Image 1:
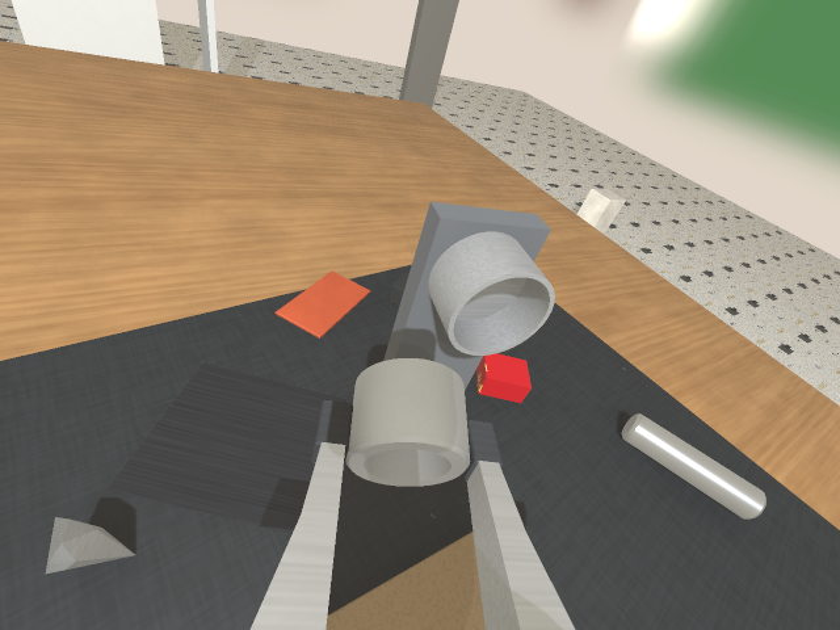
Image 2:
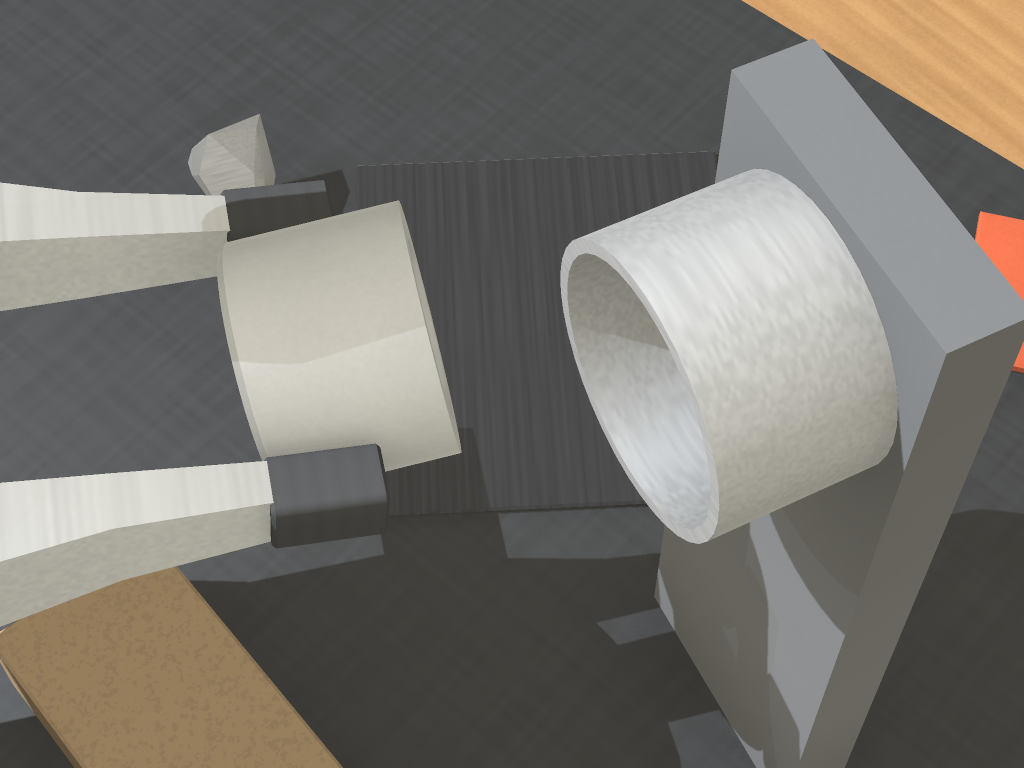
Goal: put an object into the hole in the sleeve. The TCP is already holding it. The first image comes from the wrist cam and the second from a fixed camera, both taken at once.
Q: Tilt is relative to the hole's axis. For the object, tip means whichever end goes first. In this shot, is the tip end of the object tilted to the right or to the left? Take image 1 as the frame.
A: It's tilted to the right.
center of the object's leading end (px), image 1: (409, 389)
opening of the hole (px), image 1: (502, 317)
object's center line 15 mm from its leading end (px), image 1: (408, 433)
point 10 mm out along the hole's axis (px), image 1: (514, 338)
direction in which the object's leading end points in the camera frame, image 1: [0.00, -0.75, 0.67]
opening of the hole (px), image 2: (635, 392)
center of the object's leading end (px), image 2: (430, 326)
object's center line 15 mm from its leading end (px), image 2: (323, 353)
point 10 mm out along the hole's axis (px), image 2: (561, 423)
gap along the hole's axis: 12.8 mm
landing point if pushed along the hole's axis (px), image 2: (514, 292)
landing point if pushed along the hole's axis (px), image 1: (400, 359)

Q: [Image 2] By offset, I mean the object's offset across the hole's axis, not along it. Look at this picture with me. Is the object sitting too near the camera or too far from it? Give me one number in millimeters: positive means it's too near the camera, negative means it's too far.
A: -33.7 mm

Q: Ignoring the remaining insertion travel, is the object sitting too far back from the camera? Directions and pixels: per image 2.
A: Yes.
